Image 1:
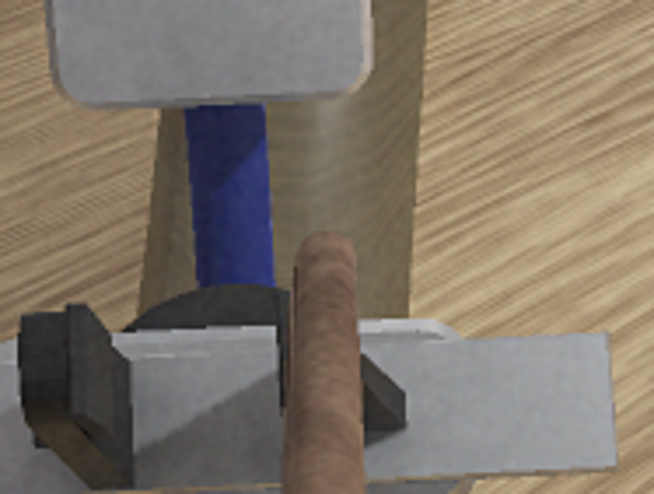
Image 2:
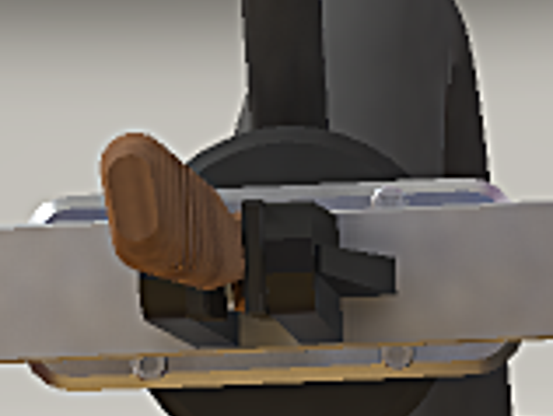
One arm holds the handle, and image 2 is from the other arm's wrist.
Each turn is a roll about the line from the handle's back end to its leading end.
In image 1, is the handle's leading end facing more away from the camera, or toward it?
Away

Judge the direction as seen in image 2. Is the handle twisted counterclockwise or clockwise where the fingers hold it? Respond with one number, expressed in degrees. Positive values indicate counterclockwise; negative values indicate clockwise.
9
